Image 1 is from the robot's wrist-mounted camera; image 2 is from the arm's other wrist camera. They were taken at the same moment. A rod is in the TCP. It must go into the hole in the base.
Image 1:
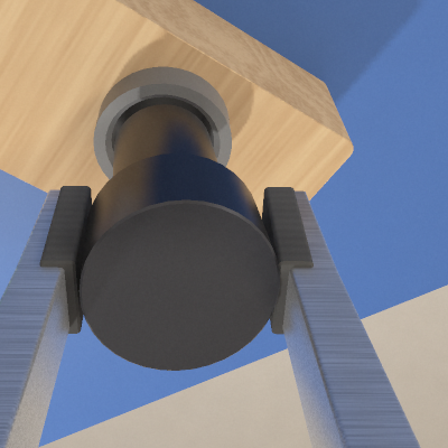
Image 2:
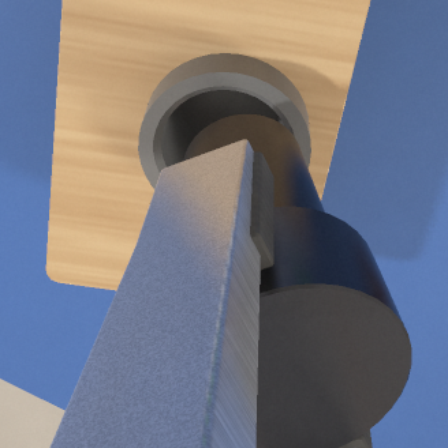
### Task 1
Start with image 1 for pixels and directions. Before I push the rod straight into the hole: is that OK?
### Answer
No. Swing the rod's back end 4° left and 8° farther from the camera, pivoting on its tip. Shift the rod 5 mm farther from the camera. Then guide it straight in.
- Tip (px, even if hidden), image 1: (162, 147)
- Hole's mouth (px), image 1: (162, 145)
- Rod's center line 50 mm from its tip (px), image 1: (173, 231)
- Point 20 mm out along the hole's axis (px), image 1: (161, 180)
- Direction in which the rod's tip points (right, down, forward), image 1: [-0.09, -0.32, 0.94]
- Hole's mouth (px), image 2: (224, 151)
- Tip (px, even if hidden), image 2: (241, 163)
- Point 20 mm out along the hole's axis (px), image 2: (220, 191)
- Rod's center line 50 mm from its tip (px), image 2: (274, 292)
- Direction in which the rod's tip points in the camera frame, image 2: [-0.17, -0.47, 0.87]
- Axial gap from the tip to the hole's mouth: 9 mm
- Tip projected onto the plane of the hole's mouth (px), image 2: (243, 145)
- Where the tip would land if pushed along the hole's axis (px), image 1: (163, 131)

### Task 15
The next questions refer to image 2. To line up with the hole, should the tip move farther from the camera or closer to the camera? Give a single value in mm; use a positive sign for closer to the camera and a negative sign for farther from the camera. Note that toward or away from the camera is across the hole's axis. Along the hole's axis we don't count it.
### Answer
-2

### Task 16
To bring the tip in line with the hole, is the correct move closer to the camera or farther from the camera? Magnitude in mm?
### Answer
Farther, 2 mm
